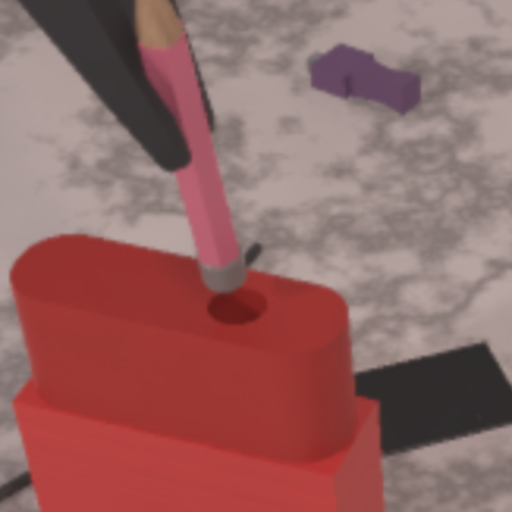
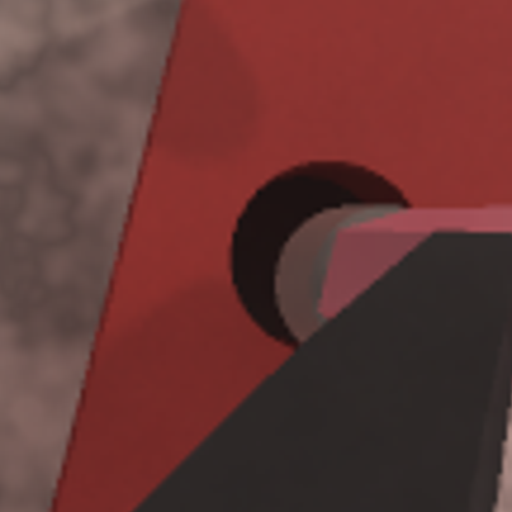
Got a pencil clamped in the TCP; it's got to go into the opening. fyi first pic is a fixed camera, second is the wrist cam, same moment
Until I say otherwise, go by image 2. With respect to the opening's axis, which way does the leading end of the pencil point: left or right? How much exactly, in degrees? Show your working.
Leading end at x=344, y=282
10 mm back along its center line: x=393, y=286
If it were straight, that would be at x=356, y=284
The difference has a component of 38.2 px right
At about 15.55 px/mm, that's 38.2 / 15.55 = 2.5 mm
Its rear end leans asin(2.5 / 10) = 14° that way, so its leading end points left
So: 14° left
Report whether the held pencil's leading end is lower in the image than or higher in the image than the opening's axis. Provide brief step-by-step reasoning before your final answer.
Leading end at x=344, y=282, opening at x=329, y=257
Gap along the axis ≈ 8.8 mm
Pushed straight in, it lands at x=335, y=282
Its miss has a component of 24.4 px down in the image
Scale that way ≈ 13.95 px/mm
Offset = 24.4 / 13.95 = 1.7 mm
So: lower
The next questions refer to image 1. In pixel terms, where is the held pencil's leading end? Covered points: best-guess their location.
x=225, y=277
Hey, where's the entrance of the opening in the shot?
x=237, y=306
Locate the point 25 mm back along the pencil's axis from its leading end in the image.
x=206, y=206
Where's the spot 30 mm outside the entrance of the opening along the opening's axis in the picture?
x=223, y=201
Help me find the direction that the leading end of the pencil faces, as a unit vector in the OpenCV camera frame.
[0.02, 0.51, 0.86]
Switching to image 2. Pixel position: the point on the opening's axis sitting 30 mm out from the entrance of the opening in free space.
x=362, y=256
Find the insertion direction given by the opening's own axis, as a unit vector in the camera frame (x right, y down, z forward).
[-0.20, 0.02, 0.98]
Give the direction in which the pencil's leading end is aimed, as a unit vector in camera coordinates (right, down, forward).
[-0.43, 0.00, 0.90]
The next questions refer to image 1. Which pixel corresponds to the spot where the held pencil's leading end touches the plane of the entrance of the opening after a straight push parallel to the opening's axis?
x=229, y=307
